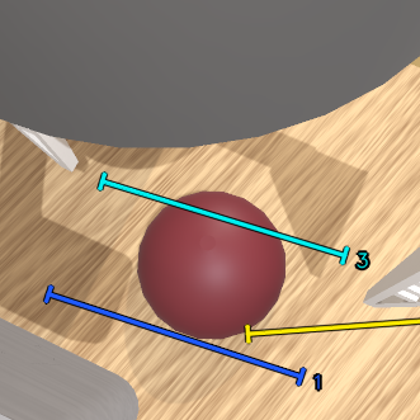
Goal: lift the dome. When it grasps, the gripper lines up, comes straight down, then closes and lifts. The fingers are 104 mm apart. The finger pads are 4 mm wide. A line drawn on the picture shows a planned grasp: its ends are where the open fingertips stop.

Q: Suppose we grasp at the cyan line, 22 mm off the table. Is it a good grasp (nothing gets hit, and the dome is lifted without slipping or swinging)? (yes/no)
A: no
